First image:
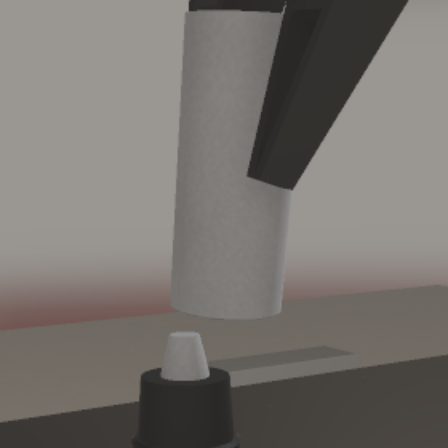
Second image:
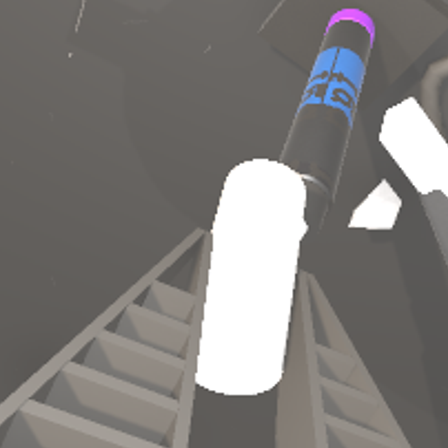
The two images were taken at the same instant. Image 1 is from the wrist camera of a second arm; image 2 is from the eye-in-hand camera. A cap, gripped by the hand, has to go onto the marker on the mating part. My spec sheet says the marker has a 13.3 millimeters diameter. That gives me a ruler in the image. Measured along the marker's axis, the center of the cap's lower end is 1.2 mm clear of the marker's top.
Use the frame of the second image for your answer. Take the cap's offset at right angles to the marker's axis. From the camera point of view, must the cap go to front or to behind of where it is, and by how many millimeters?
To behind, 13.9 mm
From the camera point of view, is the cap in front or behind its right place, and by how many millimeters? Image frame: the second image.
In front, 13.9 mm
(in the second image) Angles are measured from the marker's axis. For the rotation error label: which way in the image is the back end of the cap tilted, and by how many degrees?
Right, 6°
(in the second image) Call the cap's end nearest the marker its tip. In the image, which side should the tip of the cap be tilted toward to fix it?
Right
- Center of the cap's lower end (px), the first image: (225, 307)
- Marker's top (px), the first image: (184, 334)
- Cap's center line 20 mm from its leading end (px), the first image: (235, 168)
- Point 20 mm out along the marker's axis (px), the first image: (182, 179)
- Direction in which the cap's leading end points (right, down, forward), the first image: [-0.05, 0.94, 0.33]
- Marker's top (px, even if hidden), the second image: (286, 243)
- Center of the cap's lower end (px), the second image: (265, 190)
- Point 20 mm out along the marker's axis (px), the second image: (264, 318)
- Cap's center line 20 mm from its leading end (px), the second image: (249, 266)
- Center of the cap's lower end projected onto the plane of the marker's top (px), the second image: (267, 186)
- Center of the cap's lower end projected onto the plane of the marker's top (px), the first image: (225, 315)
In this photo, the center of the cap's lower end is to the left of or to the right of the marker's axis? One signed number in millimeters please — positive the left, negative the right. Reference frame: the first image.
-5.7
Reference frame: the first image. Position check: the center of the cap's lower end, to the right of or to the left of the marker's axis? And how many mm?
Right, 5.7 mm
